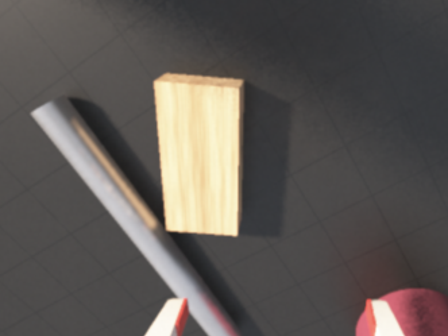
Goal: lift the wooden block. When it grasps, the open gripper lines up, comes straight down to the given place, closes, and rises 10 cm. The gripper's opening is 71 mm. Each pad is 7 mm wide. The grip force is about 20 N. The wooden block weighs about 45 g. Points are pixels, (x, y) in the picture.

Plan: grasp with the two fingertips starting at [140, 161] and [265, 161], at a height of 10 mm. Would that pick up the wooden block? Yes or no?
Yes
